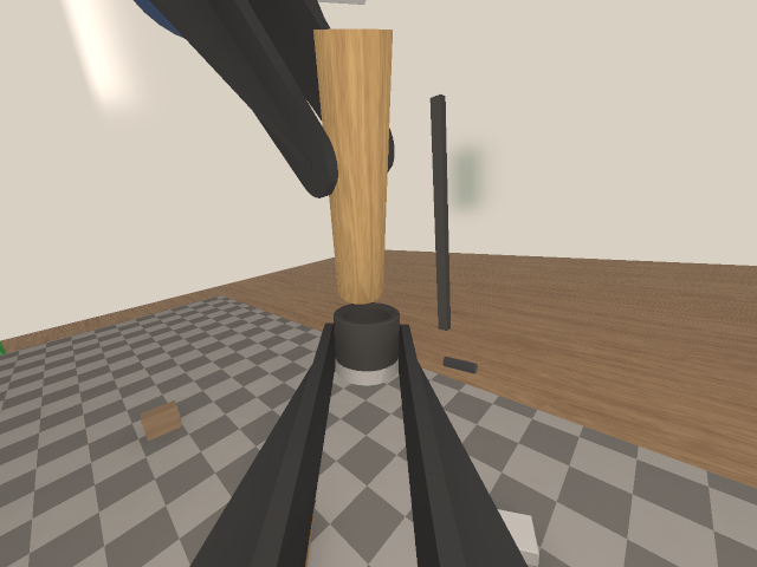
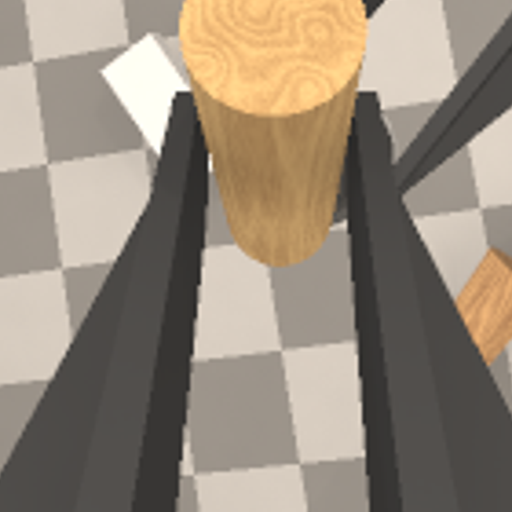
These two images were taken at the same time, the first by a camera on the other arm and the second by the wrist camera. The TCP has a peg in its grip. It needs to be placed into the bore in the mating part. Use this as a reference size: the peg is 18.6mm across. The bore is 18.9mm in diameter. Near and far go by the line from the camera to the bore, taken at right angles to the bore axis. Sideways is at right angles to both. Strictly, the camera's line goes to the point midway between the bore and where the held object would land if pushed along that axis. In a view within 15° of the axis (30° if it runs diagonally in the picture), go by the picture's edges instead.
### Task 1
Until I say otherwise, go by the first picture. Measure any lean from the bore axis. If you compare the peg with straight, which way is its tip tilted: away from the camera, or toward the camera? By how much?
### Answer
Away from the camera, 25 degrees

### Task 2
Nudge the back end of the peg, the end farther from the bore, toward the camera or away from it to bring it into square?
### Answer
Away from it

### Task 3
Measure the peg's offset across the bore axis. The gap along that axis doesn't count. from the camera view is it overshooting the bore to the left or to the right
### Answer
to the left

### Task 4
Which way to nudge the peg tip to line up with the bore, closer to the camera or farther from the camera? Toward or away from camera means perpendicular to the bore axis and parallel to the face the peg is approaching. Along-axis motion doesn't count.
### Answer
closer

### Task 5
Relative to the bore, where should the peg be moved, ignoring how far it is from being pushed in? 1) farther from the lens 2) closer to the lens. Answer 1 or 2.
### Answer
2
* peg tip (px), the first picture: [360, 288]
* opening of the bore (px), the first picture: [366, 312]
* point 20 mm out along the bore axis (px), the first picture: [366, 261]
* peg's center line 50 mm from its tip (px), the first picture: [357, 162]
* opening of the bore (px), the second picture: [309, 158]
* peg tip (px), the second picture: [279, 212]
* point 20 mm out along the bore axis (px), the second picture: [279, 166]
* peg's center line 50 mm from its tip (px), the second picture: [276, 122]
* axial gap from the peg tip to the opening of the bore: 7 mm
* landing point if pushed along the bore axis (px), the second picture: [290, 208]
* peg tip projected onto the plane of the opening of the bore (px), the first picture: [360, 304]
